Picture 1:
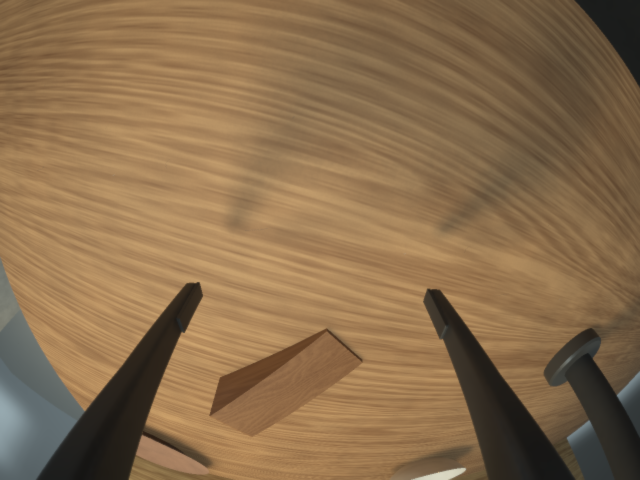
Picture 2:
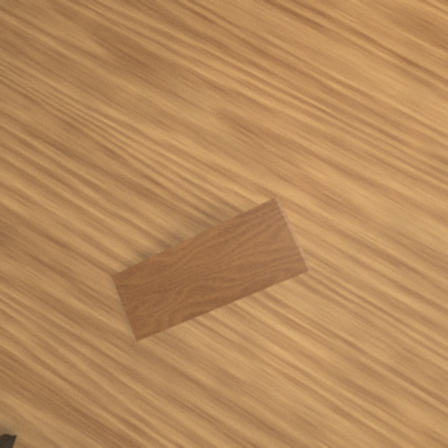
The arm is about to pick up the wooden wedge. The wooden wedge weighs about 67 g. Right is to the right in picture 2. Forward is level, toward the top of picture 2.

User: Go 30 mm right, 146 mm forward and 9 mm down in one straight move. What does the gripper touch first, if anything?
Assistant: The wooden wedge
